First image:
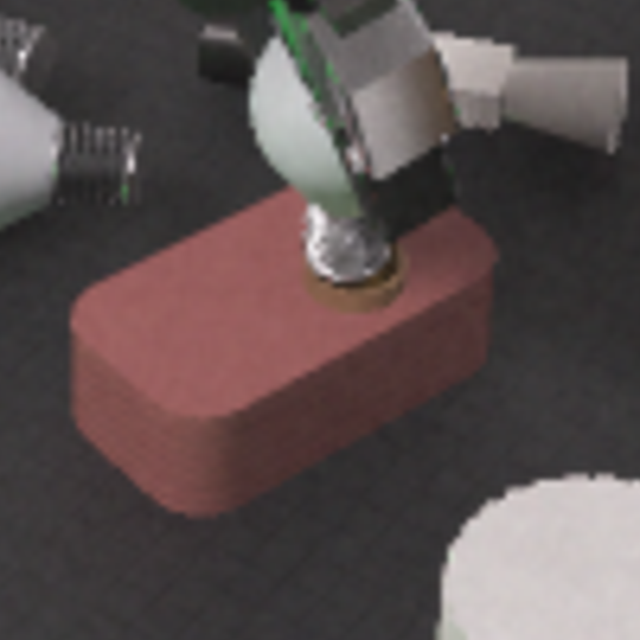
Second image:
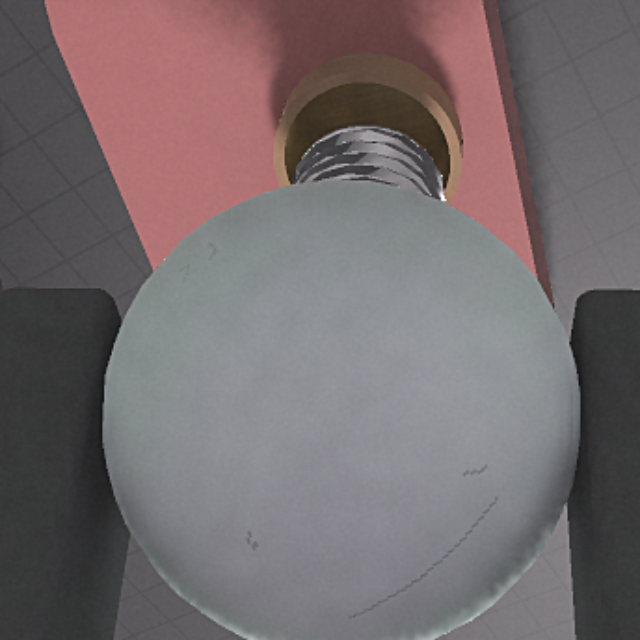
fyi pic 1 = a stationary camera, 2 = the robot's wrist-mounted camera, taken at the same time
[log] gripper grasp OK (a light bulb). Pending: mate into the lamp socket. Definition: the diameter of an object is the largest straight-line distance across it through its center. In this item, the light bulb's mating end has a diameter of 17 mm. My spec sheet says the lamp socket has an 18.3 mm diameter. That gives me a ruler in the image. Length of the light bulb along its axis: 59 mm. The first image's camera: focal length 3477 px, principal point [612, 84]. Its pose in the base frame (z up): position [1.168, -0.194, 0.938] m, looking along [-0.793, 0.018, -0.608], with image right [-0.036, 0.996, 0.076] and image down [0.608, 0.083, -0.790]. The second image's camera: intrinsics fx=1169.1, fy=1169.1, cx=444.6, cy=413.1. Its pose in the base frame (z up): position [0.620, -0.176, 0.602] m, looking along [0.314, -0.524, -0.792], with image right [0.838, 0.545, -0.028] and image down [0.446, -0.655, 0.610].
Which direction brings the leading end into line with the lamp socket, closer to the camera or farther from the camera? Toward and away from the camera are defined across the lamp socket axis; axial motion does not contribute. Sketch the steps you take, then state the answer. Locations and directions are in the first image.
The first image: leading end at [346, 253], lamp socket at [355, 260]
The second image: leading end at [368, 192], lamp socket at [367, 162]
Let g be the gap along the axis, d the offset away from the first image's camera, and s the offset to the right in the first image
s ≈ -1.8 mm
In the first image it looks 1.2 mm out along the axis: 0.76 g + 0.65 d = 1.2
In the second image it looks 0.7 mm across the axis (right is positive): -0.96 d + 0.3 s = 0.7
Solving: g = 2.7 mm, d = -1.3 mm
Final answer: farther
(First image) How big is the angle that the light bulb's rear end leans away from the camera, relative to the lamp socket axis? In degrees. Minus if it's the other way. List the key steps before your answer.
If it were straight, the light bulb would be seen about 49° from end-on
It's seen about 47° from end-on
Its rear end leans 49 - 47 = 2° closer to the camera, so its leading end points farther from the camera
Final answer: -2
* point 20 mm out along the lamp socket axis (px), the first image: [358, 182]
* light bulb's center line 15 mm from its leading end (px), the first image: [348, 197]
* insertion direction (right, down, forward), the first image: [-0.08, 0.79, 0.61]
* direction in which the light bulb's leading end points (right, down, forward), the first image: [-0.08, 0.77, 0.64]
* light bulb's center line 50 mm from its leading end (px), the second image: [337, 506]
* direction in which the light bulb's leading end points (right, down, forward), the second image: [0.00, -0.62, 0.78]
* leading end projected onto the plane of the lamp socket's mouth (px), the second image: [370, 181]
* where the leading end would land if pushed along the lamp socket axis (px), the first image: [345, 264]
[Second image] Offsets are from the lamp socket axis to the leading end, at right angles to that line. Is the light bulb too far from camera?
Yes
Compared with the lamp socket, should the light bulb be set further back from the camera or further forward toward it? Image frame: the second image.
Further forward
